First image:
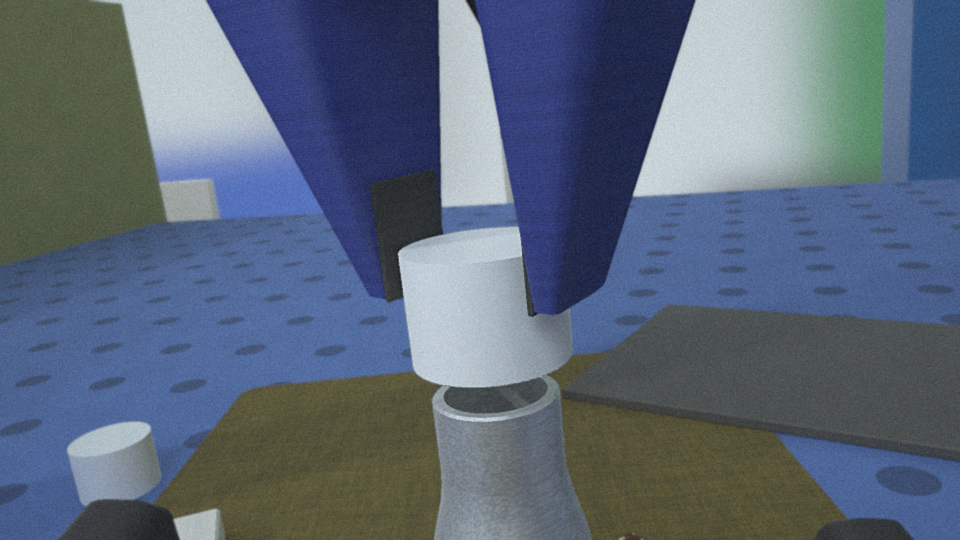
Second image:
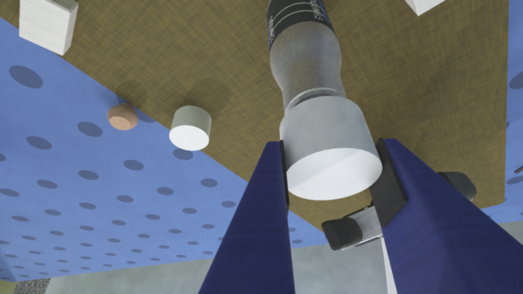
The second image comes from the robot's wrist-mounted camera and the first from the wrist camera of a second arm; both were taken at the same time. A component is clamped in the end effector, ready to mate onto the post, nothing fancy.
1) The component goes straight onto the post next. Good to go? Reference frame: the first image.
Yes. It's lined up and straight, so slide it straight on.
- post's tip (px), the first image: (495, 391)
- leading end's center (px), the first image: (492, 356)
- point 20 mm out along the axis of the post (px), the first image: (484, 287)
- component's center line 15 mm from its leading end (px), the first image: (484, 278)
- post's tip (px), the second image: (316, 113)
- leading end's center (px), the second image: (320, 127)
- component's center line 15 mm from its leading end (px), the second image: (328, 161)
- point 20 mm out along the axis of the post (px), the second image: (326, 156)
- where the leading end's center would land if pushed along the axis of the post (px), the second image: (317, 113)
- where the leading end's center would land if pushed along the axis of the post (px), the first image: (496, 391)
